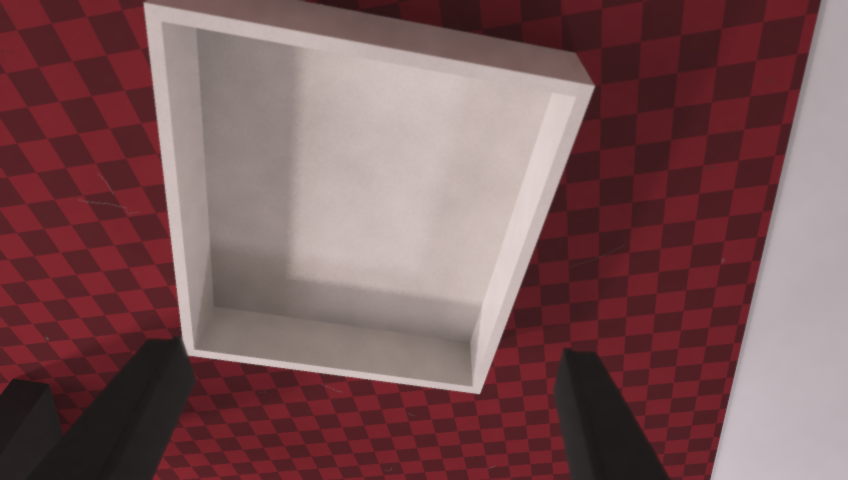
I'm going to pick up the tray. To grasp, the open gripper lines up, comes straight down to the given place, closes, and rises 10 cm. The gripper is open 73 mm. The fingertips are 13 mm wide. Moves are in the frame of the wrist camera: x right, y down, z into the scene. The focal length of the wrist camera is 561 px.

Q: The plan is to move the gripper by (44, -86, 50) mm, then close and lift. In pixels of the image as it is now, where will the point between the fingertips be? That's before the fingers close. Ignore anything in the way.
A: (541, 25)

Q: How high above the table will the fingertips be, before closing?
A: 11 mm

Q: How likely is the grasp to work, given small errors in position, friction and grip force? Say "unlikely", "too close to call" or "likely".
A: unlikely

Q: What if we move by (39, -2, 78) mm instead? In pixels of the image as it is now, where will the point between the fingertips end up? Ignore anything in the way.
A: (508, 306)

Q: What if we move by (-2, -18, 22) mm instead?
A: (373, 266)

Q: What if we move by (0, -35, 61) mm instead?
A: (391, 205)

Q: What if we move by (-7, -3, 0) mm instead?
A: (340, 347)
